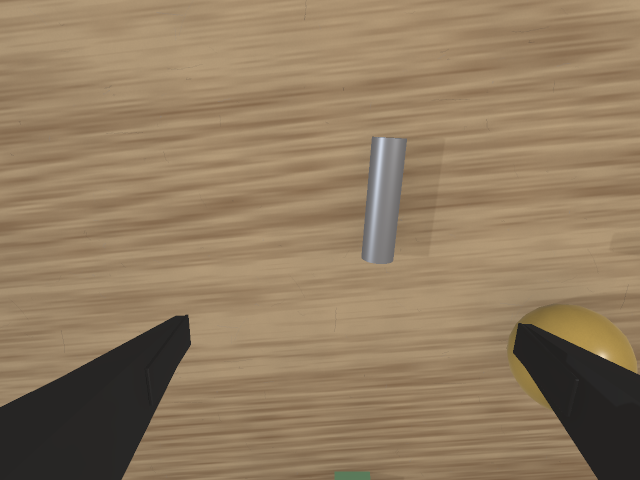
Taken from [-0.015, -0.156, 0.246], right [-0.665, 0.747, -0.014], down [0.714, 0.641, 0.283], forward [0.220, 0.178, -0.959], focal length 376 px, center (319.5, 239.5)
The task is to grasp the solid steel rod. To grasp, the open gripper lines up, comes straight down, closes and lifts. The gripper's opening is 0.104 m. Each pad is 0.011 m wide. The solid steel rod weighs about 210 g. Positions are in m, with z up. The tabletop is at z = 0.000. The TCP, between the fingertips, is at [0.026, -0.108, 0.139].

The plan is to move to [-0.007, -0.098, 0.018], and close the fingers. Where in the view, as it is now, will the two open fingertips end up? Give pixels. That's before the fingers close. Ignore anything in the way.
[302, 204] and [471, 208]

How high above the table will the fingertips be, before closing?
0.018 m

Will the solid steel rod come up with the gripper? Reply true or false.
false

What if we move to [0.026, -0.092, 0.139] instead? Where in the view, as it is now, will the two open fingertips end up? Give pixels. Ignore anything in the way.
[230, 359] and [547, 367]

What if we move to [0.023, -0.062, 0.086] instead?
[309, 326] and [529, 331]

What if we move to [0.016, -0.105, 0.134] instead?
[219, 307] and [538, 315]
